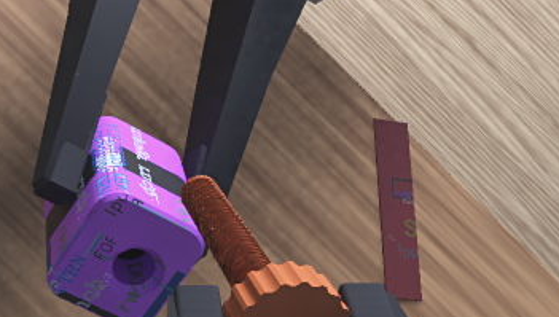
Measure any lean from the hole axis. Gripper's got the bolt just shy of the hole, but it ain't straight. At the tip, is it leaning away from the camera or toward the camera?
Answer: Away
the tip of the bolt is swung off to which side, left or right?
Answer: left
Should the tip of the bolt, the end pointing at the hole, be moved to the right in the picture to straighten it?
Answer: Yes
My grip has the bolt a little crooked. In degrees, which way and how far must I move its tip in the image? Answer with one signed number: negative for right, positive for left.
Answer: -7.3°
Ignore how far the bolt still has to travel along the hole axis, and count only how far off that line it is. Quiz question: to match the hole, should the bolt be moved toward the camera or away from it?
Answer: Away from it
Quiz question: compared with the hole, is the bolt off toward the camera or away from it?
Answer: Toward it
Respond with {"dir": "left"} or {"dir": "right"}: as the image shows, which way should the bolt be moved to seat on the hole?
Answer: {"dir": "left"}
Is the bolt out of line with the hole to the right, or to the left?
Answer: right
